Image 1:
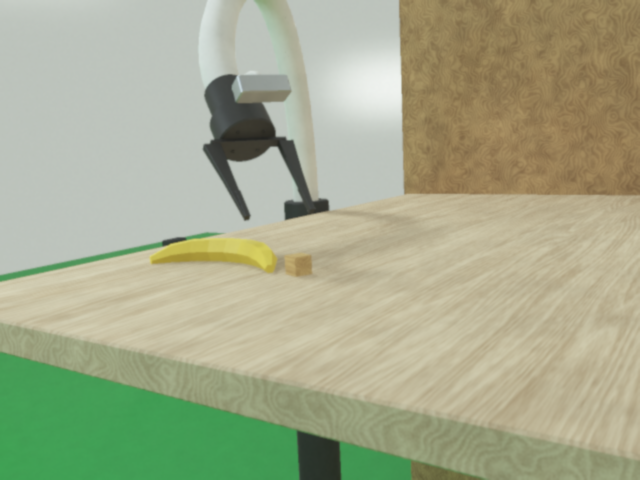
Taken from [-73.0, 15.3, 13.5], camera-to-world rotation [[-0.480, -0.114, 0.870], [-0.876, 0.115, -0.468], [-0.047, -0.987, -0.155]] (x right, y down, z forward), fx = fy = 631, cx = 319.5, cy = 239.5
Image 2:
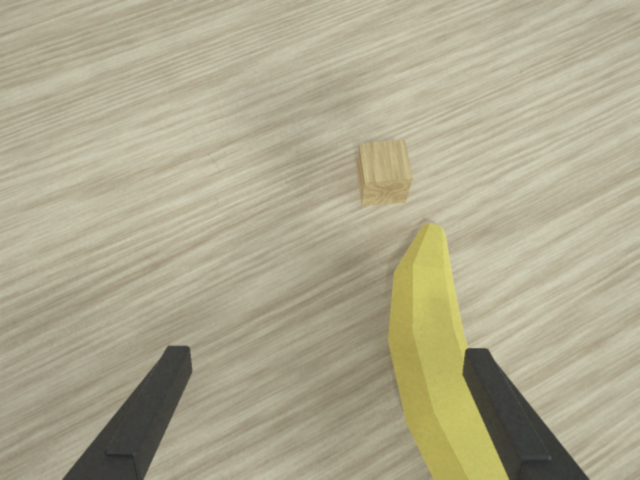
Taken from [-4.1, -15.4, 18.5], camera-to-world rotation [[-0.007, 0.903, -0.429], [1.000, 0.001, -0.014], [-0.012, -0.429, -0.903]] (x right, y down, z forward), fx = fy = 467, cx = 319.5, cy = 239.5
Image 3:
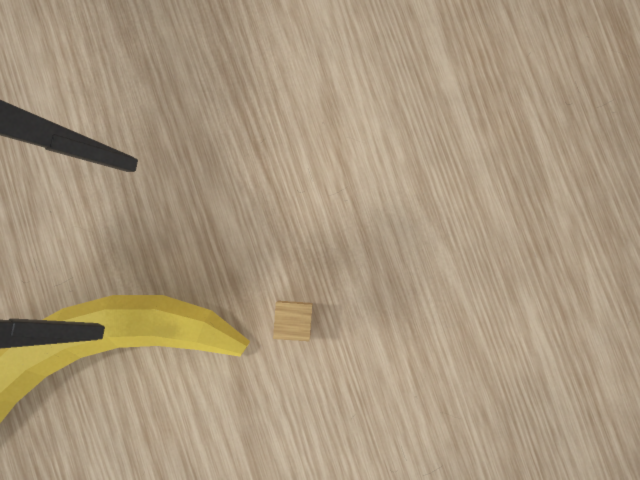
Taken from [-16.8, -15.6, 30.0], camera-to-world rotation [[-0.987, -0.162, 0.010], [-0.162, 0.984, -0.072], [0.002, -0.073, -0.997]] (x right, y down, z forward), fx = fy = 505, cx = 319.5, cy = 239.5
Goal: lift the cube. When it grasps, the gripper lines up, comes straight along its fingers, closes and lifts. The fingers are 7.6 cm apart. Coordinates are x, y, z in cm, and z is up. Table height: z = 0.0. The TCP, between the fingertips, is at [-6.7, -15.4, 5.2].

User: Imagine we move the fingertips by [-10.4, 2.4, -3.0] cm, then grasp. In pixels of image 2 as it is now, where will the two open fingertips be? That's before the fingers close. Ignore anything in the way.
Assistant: [293, 129] and [470, 129]

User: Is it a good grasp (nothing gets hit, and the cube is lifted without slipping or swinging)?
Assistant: No.

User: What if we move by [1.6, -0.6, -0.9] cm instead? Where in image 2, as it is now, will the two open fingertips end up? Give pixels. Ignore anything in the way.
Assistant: [173, 423] and [442, 426]

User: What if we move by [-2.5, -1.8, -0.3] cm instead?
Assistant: [146, 277] and [391, 279]

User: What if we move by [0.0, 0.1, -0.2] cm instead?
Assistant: [196, 360] and [464, 362]

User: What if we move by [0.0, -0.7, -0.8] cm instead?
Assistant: [175, 364] and [432, 366]

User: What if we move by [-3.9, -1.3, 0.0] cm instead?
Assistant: [165, 234] and [405, 235]

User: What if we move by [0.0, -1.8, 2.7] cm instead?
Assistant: [84, 335] and [416, 338]

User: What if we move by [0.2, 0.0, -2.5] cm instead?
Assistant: [210, 381] and [443, 383]
